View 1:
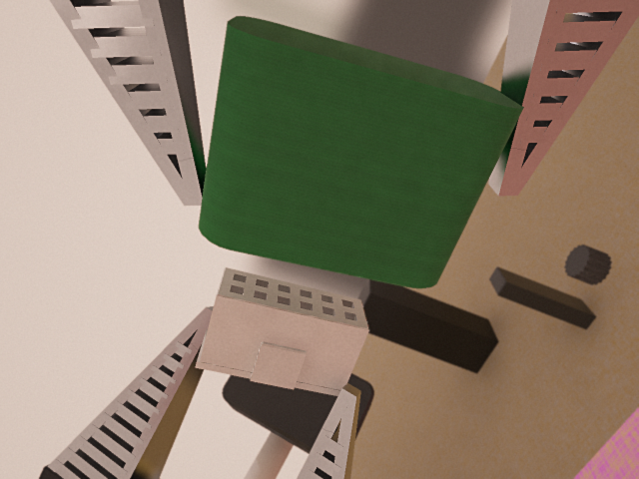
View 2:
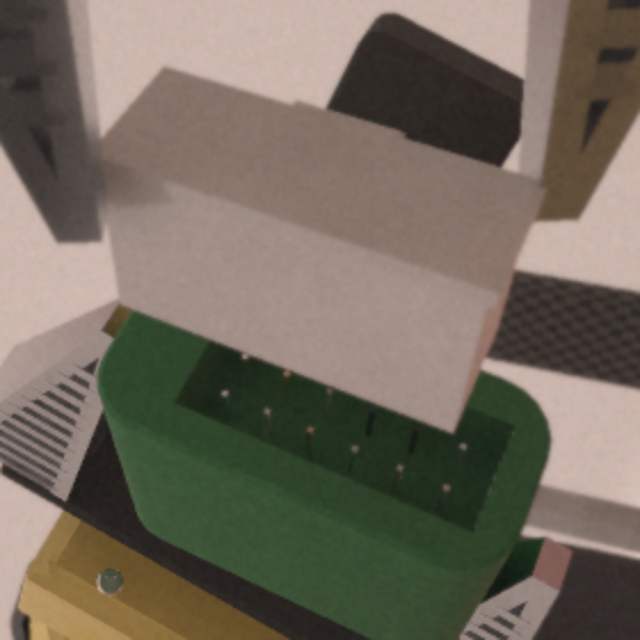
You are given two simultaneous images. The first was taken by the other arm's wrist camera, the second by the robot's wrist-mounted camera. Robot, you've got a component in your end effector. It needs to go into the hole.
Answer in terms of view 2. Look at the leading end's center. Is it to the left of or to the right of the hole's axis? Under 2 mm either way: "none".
Left

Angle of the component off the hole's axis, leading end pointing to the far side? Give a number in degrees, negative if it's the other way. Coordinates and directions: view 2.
-8

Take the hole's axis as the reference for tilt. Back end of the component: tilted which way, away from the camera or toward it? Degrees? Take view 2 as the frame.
Away from the camera, 8°

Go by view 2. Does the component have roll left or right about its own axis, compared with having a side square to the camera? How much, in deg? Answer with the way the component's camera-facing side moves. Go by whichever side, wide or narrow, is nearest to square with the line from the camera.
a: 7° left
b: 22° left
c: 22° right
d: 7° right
b

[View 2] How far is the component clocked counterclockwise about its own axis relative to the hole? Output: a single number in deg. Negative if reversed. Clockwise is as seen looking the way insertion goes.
0

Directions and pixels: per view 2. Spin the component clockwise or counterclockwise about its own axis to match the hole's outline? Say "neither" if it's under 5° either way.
neither

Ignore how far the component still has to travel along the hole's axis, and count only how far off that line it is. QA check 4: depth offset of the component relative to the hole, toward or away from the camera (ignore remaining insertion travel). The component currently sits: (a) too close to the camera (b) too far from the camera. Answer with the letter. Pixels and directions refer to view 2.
b

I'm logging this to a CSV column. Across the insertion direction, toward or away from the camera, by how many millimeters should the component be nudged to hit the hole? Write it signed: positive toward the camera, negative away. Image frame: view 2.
2

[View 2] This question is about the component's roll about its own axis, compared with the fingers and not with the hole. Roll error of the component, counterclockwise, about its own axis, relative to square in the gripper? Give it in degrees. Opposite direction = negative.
-28

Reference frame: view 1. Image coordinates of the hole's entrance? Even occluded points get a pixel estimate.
x=335, y=241

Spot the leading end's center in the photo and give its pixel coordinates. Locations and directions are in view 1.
x=295, y=297

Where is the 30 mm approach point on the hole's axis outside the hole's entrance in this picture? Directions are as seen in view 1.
x=305, y=332

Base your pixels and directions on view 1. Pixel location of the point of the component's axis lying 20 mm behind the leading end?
x=275, y=357

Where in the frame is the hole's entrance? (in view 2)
x=342, y=414

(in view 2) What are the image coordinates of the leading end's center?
x=305, y=319

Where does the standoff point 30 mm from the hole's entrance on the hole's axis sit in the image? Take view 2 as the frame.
x=359, y=282

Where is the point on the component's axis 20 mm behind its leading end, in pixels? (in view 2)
x=312, y=187

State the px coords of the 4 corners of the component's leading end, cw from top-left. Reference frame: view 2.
x=181, y=222, x=496, y=333, x=452, y=434, x=120, y=305

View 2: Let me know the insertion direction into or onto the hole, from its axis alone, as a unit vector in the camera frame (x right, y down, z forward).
[0.03, 0.53, 0.85]

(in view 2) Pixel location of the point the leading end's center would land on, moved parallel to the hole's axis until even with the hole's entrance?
x=301, y=396

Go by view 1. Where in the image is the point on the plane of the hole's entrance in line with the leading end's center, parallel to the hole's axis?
x=313, y=236
